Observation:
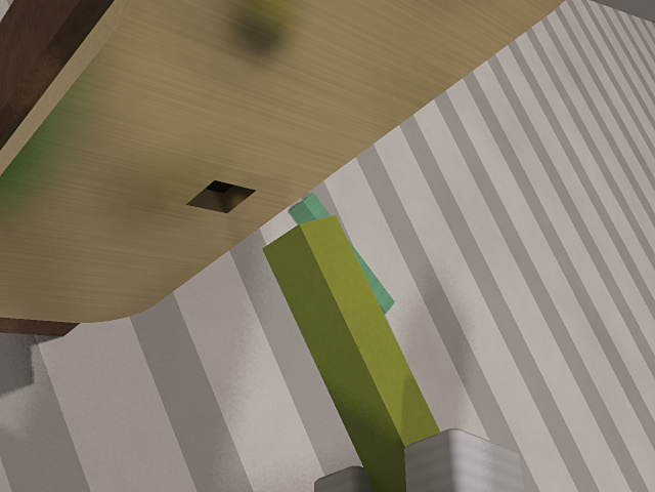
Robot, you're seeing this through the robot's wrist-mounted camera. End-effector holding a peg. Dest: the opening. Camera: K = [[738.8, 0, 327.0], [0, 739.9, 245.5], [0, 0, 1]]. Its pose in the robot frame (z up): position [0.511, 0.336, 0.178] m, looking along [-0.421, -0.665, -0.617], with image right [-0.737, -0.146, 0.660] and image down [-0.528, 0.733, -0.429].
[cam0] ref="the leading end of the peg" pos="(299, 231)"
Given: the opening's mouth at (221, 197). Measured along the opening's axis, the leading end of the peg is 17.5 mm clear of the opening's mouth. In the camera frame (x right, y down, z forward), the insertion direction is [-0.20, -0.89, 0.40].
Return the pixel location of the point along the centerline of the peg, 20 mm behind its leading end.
(360, 361)
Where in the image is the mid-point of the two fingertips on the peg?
(411, 466)
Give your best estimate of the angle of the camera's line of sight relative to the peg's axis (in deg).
81
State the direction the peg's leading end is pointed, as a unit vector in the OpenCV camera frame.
[-0.43, -0.89, 0.13]
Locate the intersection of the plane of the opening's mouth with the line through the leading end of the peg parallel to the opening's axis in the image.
(277, 128)
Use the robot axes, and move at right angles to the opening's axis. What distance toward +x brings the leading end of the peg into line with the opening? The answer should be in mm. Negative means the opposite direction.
-3.5
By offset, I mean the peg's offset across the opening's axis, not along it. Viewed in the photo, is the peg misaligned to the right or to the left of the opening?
Right
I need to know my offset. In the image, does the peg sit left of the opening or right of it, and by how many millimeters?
Right of it, 10.8 mm
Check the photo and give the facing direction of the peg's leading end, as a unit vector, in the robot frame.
[0.73, -0.68, 0.02]
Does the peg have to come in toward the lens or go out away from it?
out
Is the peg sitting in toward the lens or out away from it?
in
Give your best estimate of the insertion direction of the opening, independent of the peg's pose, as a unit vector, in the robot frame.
[0.45, -0.89, 0.00]
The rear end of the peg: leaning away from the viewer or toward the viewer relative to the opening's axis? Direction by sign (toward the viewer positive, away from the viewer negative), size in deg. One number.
-15
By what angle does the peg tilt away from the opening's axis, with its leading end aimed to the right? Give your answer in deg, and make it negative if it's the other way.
-14
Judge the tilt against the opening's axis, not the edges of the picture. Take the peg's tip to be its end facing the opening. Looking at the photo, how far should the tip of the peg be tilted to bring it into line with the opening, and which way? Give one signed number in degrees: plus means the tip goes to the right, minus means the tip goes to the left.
14°
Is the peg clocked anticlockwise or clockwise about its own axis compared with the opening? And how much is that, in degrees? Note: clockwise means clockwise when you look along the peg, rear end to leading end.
0 deg
